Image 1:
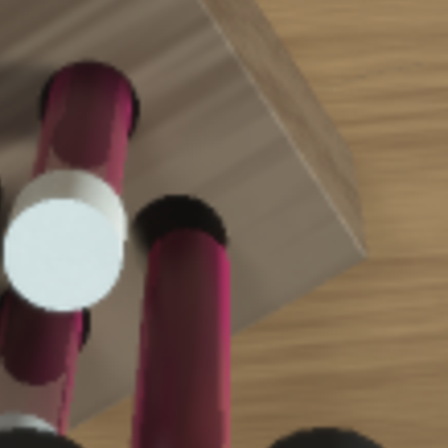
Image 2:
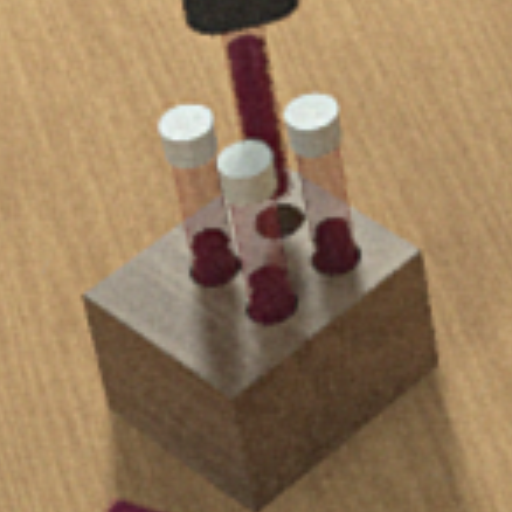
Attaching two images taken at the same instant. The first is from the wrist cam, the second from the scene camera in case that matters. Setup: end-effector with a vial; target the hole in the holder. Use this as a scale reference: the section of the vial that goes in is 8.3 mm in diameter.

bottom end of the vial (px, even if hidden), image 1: x=187, y=265
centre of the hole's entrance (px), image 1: x=177, y=241
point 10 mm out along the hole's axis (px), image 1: x=175, y=279
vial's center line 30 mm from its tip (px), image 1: x=182, y=397
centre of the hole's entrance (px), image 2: x=279, y=221
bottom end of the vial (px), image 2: x=272, y=192
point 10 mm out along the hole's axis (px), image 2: x=272, y=184
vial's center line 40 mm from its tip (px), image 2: x=244, y=39
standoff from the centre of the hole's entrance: 7 mm
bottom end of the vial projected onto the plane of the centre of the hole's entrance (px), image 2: x=276, y=217
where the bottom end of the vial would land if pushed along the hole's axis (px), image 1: x=189, y=238

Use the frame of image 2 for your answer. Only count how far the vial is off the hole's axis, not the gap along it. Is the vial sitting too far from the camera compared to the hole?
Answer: Yes
